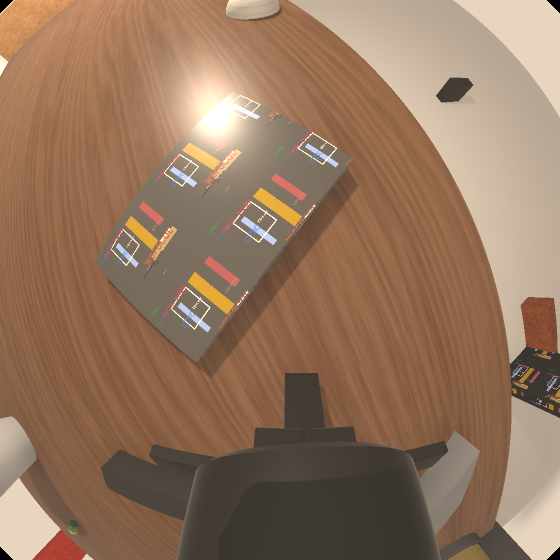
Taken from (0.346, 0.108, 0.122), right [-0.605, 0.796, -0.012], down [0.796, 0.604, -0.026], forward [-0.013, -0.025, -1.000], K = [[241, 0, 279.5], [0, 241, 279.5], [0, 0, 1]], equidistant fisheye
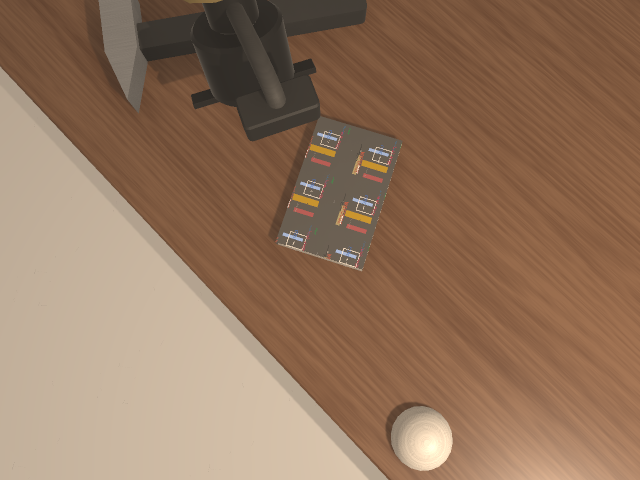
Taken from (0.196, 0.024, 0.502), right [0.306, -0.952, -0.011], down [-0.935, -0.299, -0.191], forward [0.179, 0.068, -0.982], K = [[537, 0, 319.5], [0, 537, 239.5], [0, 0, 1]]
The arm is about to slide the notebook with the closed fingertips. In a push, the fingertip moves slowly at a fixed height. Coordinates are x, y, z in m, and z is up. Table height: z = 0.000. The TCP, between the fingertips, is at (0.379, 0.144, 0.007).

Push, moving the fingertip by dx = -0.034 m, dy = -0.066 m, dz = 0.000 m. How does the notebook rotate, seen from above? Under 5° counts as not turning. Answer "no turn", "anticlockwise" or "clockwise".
no turn

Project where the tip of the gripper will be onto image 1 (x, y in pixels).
(234, 248)

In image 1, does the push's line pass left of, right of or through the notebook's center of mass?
Through it

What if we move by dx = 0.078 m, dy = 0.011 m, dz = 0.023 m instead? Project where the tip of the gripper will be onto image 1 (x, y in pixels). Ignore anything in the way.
(226, 501)

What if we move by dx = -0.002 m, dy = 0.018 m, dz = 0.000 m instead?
(329, 397)

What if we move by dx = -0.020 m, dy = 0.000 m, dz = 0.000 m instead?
(324, 352)

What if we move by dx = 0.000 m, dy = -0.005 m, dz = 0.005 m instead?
(293, 380)
